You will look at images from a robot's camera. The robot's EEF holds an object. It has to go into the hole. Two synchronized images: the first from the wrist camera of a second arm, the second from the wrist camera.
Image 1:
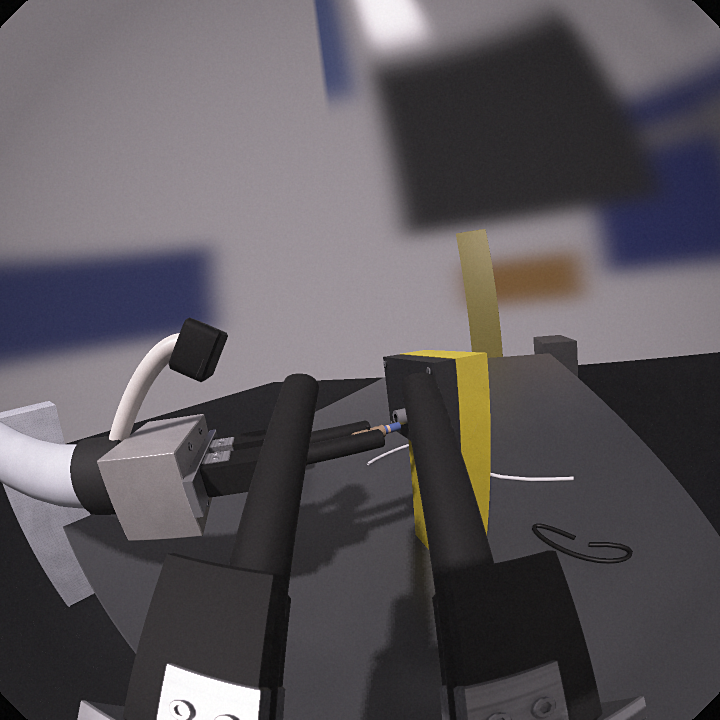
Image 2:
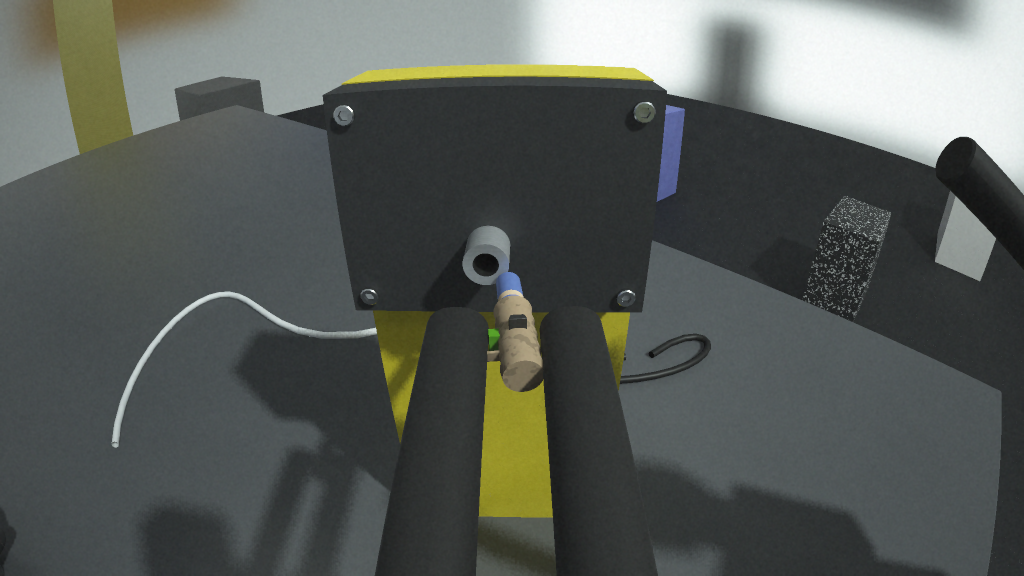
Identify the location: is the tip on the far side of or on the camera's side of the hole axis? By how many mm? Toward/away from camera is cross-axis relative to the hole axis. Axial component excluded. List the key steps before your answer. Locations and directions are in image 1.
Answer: Image 1: tip at [398, 425], hole at [395, 418]
Image 2: tip at [507, 282], hole at [485, 265]
Let g be the gap along the axis, d the offset away from image 1's camera, and s the offset downward in image 1
s ≈ 6.1 mm
In image 1 it looks -0.9 mm out along the axis: 0.93 g + 0.36 d - 0.01 s = -0.9
In image 2 it looks 6.1 mm across the axis (right is positive): -0.88 d + 0.47 s = 6.1
Solving: g = 0.5 mm, d = -3.7 mm
So: 3.7 mm to the camera's side
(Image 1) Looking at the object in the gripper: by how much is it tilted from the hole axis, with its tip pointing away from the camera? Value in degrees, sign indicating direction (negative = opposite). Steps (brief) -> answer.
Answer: Tip at [398, 425]
10 mm back along its center line: [386, 429]
If it were straight, that would be at [386, 429]
The difference has a component of 0.5 px towards the camera
At about 0.46 px/mm, that's 0.5 / 0.46 = 1.1 mm
Its back end leans asin(1.1 / 10) = 6° that way, so its tip points away from the camera
So: 6
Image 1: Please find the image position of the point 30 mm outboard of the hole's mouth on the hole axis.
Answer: [356, 426]
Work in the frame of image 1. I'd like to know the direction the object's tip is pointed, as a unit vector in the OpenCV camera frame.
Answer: [0.91, -0.17, 0.39]
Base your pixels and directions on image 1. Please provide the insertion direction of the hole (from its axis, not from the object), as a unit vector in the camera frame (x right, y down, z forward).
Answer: [0.95, -0.15, 0.28]
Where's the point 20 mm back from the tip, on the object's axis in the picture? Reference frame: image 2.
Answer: [515, 329]
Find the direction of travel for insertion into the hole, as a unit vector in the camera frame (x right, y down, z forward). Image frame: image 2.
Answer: [0.02, -0.51, 0.86]
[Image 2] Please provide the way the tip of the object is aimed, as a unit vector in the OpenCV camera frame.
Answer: [-0.10, -0.52, 0.85]
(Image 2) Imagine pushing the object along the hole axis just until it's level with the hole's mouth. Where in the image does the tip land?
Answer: [507, 281]
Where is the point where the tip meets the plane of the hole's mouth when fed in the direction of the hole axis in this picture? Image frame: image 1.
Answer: [399, 425]
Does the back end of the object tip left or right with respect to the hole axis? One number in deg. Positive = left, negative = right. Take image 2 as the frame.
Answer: -7
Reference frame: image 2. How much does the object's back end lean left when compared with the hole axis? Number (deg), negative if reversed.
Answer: -7
